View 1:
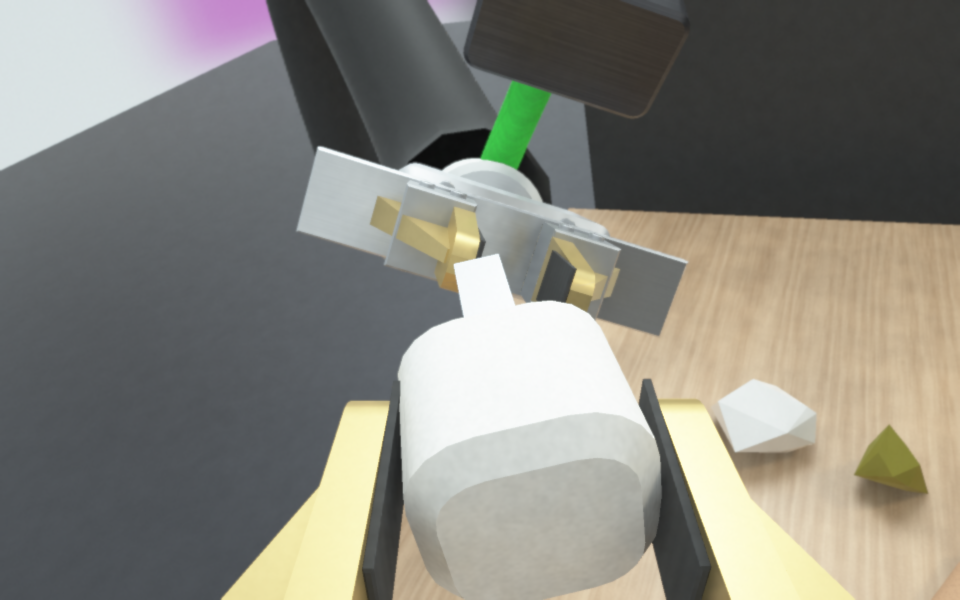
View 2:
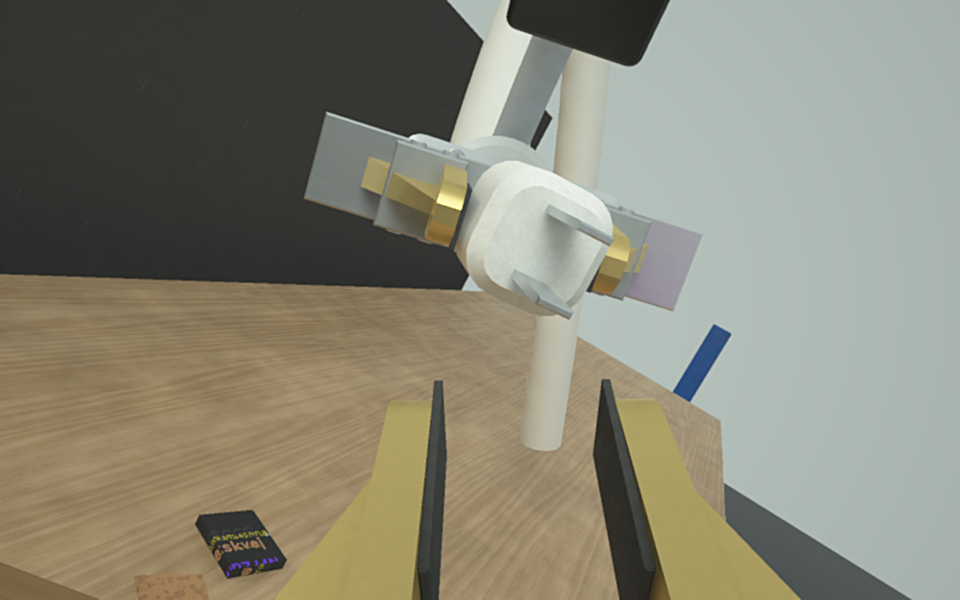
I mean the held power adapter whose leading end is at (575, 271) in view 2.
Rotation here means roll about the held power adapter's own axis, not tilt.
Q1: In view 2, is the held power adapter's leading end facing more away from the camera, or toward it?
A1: Toward

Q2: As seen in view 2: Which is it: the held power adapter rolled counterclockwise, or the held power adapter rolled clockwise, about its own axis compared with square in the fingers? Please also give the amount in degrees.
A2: Clockwise, 10°

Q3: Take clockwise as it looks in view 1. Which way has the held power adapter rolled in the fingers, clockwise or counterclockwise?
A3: Counterclockwise

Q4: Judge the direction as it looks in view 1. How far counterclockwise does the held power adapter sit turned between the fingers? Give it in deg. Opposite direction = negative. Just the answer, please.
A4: 10
